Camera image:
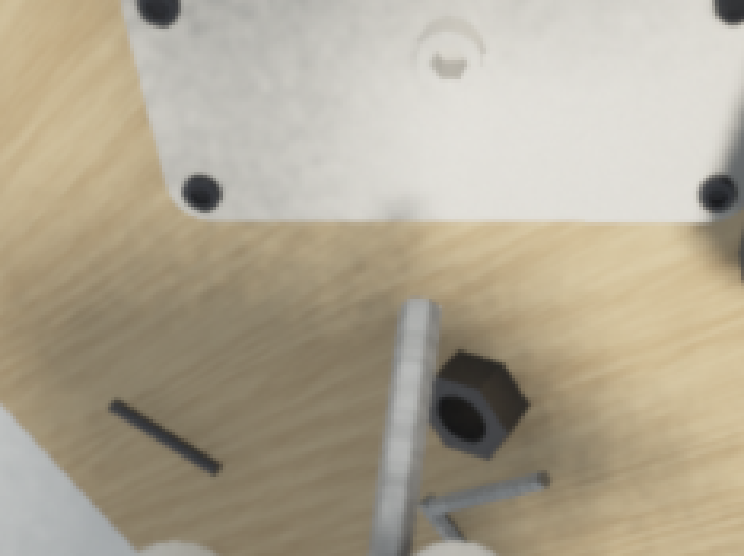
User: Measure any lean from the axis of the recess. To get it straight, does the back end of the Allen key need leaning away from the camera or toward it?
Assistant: Toward the camera

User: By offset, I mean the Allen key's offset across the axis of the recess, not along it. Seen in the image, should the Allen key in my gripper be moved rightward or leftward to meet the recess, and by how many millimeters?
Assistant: Leftward, 0.8 mm

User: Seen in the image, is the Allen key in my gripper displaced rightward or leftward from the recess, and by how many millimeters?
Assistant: Rightward, 0.8 mm
